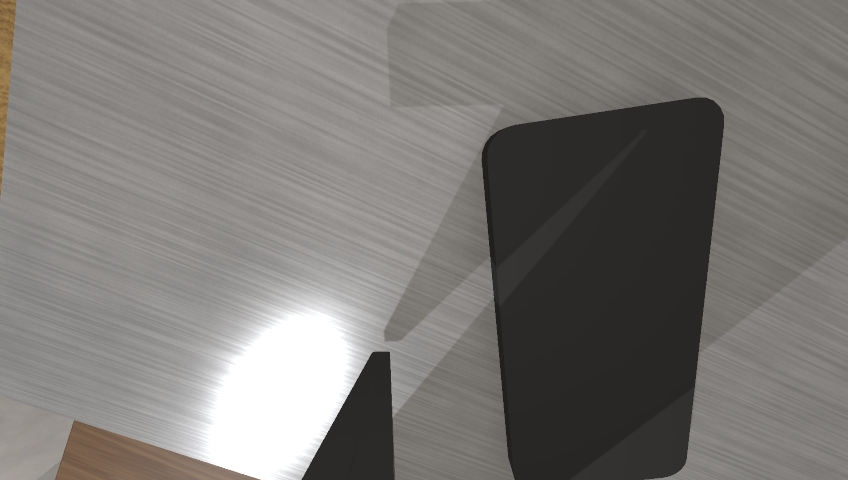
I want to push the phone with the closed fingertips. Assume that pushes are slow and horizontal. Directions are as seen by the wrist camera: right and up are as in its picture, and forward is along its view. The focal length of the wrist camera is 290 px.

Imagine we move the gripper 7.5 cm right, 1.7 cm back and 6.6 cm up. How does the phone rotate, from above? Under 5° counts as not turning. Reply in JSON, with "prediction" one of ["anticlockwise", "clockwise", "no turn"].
{"prediction": "clockwise"}

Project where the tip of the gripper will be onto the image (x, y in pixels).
(581, 191)
